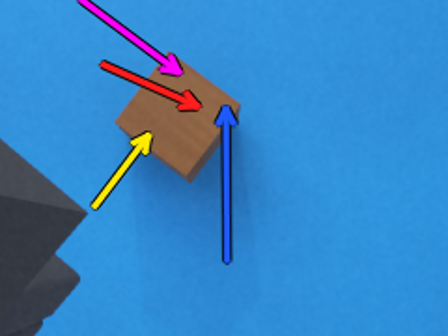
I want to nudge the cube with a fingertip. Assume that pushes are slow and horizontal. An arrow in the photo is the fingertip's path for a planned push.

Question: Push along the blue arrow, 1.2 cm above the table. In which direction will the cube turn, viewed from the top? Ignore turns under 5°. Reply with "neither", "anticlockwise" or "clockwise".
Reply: anticlockwise
